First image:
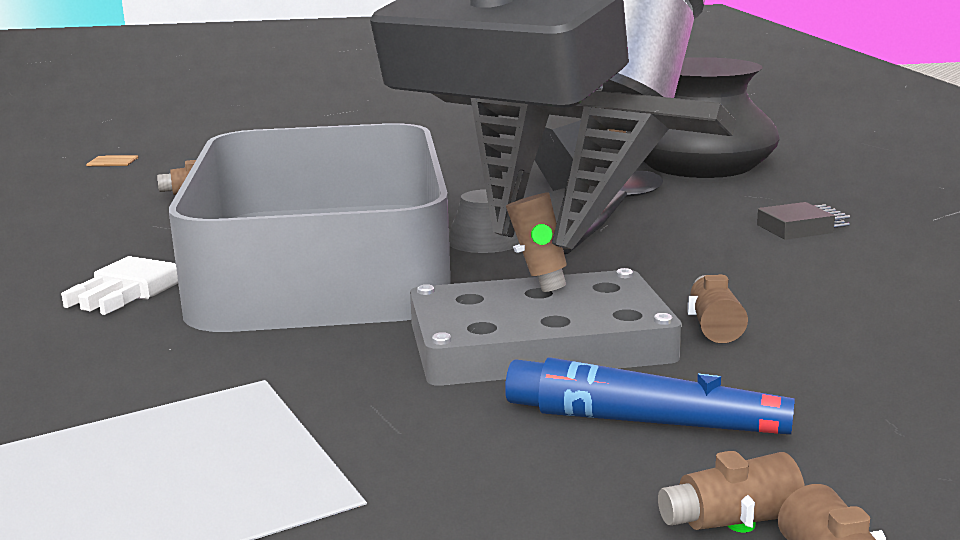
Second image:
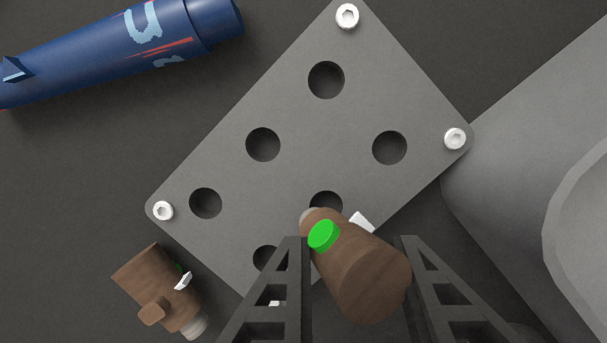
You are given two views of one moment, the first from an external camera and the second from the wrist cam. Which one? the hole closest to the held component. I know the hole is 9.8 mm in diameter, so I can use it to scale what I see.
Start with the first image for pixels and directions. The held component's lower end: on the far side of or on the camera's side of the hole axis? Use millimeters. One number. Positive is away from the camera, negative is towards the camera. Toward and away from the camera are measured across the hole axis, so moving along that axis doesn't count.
1.2
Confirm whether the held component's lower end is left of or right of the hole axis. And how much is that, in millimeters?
5.4 mm right
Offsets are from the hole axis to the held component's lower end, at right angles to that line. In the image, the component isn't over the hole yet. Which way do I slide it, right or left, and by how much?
Left, 5.4 mm
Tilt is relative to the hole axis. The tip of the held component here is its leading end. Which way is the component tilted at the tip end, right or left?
Right
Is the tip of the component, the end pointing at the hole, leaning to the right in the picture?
Yes
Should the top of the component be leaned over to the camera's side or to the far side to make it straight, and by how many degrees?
To the camera's side, 11 degrees.
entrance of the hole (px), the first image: [538, 293]
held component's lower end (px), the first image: [554, 287]
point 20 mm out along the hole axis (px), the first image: [538, 239]
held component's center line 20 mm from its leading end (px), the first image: [537, 233]
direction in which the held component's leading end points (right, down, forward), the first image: [0.30, 0.94, 0.14]
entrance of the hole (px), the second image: [326, 206]
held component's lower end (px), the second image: [312, 221]
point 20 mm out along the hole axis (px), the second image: [332, 237]
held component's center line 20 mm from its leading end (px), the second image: [345, 254]
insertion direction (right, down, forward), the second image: [0.00, -0.22, 0.97]
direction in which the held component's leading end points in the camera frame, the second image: [-0.34, -0.21, 0.92]
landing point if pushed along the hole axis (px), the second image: [312, 218]
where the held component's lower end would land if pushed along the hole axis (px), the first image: [554, 292]
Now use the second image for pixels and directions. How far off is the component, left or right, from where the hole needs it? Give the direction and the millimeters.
4.5 mm left
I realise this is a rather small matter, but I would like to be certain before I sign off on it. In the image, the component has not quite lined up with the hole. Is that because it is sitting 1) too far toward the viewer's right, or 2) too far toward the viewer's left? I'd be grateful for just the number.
2
